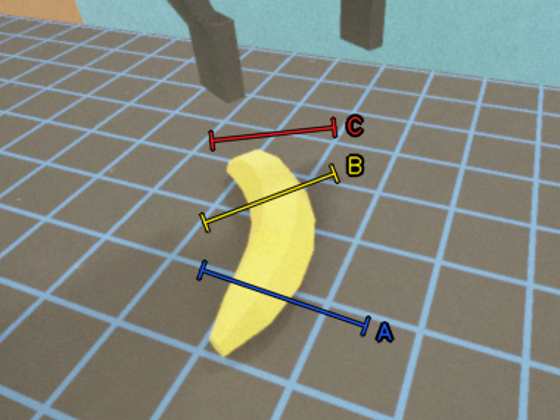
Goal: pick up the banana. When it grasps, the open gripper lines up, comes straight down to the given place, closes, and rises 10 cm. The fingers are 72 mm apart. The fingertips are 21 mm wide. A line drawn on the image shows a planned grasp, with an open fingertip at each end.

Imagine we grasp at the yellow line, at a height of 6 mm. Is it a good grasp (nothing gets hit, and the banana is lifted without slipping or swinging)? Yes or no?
Yes
